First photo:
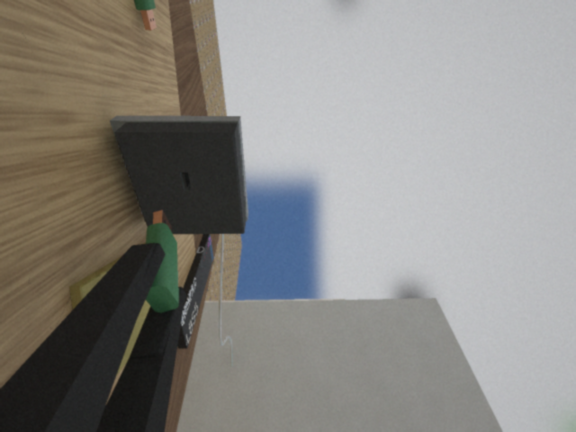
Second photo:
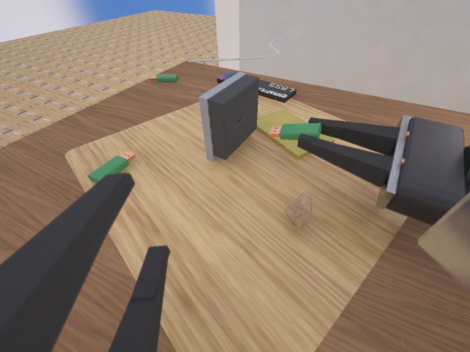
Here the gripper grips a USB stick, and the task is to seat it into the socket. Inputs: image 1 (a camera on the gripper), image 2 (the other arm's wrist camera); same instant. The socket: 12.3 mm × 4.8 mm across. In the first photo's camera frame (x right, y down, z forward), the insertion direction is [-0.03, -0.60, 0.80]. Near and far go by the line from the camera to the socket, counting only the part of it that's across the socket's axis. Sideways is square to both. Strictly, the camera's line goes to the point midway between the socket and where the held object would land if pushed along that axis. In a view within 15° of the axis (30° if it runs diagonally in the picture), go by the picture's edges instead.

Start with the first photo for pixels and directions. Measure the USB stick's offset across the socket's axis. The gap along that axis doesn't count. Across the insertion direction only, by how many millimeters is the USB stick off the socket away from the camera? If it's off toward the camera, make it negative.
+4 mm

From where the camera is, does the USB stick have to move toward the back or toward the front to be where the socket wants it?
front

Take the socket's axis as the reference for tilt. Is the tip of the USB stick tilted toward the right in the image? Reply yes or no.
no

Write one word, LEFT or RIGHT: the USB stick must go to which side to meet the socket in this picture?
RIGHT

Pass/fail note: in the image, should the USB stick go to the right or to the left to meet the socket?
To the right

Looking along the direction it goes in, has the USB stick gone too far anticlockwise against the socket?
Yes

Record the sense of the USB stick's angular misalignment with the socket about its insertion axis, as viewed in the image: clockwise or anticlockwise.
anticlockwise
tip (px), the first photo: (162, 219)
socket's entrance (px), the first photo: (185, 181)
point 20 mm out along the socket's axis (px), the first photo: (176, 199)
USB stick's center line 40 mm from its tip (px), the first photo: (161, 283)
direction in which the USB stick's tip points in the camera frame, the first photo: [-0.28, -0.65, 0.70]
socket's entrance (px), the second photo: (240, 120)
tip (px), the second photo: (270, 131)
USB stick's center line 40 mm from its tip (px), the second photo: (311, 131)
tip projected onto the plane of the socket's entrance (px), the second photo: (241, 122)
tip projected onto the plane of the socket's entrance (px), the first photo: (180, 185)

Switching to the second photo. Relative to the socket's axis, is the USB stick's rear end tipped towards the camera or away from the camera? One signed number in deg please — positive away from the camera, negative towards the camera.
-3

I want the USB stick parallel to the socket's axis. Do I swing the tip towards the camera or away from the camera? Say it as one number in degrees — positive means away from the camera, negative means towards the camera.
-3
